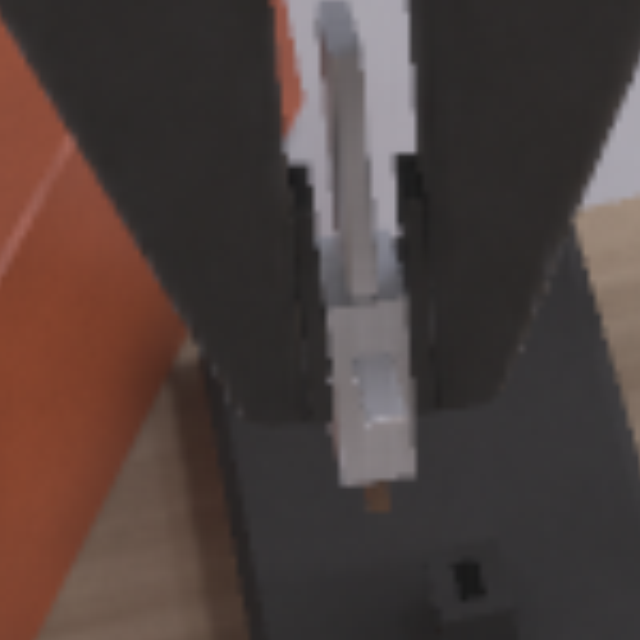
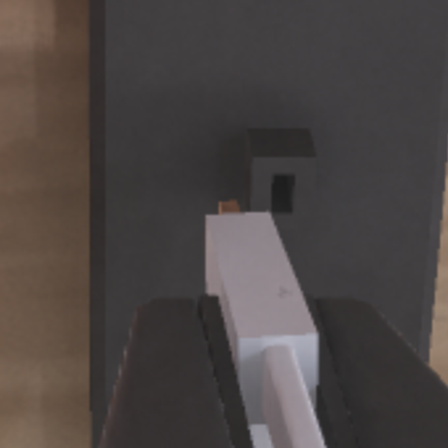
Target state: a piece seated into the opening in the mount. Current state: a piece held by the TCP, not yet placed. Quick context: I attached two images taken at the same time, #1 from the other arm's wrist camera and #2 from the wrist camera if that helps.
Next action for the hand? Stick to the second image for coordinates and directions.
Swing the piece's back end 4° to the left, pivoting on its tip. Shift the piece 4.9 mm to the right and 3.5 mm further from the camera. Then slide it straight in.
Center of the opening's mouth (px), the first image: [468, 579]
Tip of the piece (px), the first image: [375, 496]
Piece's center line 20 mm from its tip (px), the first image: [359, 286]
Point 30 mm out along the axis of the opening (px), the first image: [418, 278]
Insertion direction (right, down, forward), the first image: [0.02, 0.68, 0.73]
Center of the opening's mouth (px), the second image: [282, 193]
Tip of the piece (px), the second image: [227, 218]
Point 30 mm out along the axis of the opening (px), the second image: [332, 420]
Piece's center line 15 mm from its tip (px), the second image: [260, 325]
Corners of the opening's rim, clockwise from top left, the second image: [272, 174], [295, 174], [293, 212], [270, 212]
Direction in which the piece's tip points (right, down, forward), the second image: [0.00, -0.38, 0.92]
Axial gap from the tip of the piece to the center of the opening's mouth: 7.8 mm
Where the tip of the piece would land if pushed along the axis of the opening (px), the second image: [219, 168]
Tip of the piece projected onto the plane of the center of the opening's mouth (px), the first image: [389, 570]
